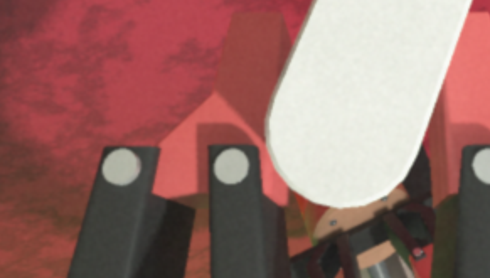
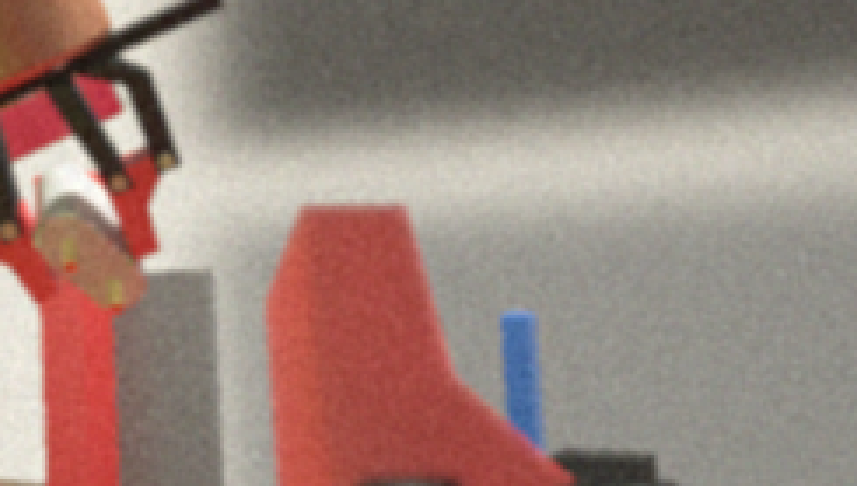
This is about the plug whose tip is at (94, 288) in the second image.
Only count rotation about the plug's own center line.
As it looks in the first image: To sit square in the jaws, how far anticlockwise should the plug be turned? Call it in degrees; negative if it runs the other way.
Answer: 22

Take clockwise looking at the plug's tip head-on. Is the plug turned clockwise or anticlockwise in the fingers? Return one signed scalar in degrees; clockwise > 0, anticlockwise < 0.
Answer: -22

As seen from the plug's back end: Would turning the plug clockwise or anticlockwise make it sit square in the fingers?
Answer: anticlockwise
